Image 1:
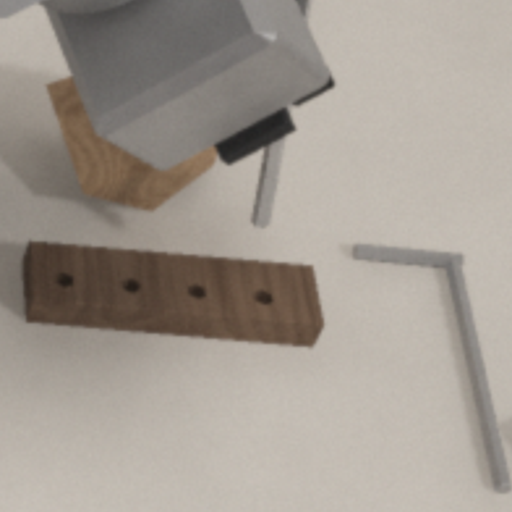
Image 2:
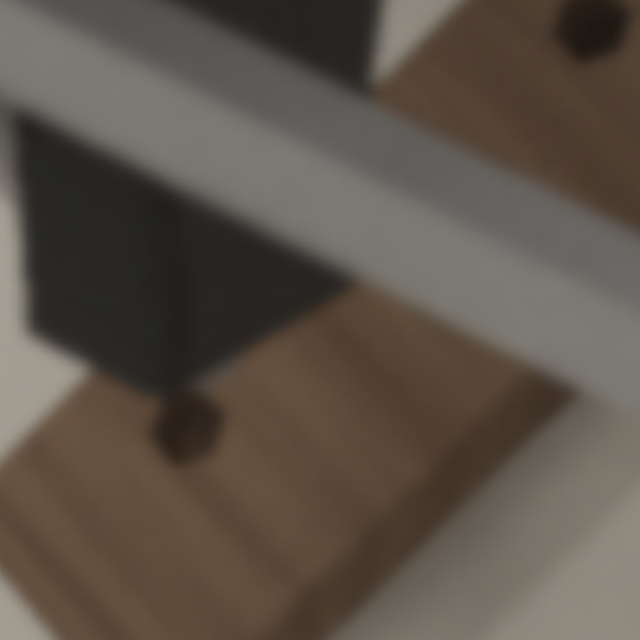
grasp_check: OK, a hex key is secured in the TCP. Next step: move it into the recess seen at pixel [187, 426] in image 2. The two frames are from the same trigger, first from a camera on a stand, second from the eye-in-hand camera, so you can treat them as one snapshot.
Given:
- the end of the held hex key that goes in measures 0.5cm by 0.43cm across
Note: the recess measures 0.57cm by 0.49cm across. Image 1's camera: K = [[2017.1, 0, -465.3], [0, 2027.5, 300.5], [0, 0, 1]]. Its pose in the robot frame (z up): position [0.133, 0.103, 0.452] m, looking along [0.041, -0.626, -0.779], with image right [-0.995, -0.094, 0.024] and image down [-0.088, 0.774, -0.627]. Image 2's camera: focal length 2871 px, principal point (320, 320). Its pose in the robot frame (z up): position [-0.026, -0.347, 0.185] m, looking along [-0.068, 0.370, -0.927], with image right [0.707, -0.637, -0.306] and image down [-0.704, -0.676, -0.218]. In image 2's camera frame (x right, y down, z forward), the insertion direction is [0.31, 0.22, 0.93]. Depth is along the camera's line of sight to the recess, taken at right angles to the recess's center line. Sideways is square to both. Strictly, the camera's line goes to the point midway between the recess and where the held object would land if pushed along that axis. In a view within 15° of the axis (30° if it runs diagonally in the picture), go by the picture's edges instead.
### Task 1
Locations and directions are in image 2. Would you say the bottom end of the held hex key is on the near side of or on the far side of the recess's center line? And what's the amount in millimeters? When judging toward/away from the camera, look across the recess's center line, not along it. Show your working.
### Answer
Image 2: tip at (205, 349), recess at (187, 426)
Image 1: tip at (260, 223), recess at (263, 297)
Let g be the gap along the axis, d the offset away from image 2's camera, and s the offset downward in image 2
s ≈ -4.7 mm
In image 2 it looks 1.2 mm out along the axis: 0.39 g + 0.92 d + 0.03 s = 1.2
In image 1 it looks 18.2 mm out along the axis: 0.69 g - 0.53 d + 0.49 s = 18.2
Solving: g = 23.3 mm, d = -8.4 mm
Answer: 8.4 mm to the near side

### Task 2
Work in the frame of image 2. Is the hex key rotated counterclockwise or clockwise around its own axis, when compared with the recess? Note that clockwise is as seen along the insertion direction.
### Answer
counterclockwise

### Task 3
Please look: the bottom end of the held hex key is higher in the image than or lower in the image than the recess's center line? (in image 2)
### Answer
higher

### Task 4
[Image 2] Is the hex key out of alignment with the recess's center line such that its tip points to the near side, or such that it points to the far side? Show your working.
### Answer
If it were straight, the hex key would be seen about 24° from end-on
It's seen about 11° from end-on
Its rear end leans 24 - 11 = 13° to the near side, so its tip points to the far side
Answer: far side
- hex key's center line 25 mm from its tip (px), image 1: (274, 149)
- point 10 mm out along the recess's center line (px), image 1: (274, 274)
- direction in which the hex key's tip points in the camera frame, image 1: [0.08, 0.77, 0.63]
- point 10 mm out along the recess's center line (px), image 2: (132, 397)
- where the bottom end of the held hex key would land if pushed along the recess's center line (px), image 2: (327, 423)
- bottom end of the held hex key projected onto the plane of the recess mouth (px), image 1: (235, 276)
